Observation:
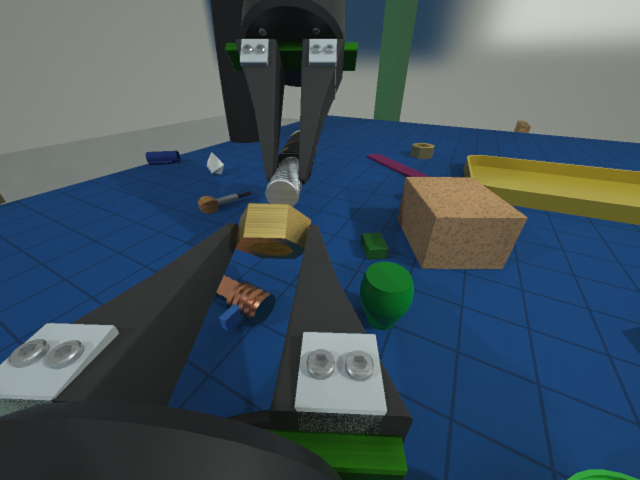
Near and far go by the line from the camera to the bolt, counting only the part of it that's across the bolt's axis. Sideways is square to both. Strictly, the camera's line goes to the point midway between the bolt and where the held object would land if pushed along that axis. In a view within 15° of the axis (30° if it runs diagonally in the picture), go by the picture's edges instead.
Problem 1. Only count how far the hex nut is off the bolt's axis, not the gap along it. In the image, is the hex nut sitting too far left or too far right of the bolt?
Right

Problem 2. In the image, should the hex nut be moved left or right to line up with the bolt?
Left

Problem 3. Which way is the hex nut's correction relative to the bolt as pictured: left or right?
Left

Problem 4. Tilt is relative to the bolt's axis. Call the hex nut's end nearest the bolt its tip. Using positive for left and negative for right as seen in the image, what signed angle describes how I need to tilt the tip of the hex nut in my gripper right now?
-13°

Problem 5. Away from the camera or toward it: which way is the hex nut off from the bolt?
away

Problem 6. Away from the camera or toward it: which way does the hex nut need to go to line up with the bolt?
toward

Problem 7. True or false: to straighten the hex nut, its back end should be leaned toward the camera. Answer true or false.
true

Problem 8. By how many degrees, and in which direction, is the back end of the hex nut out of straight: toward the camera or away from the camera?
33°, away from the camera
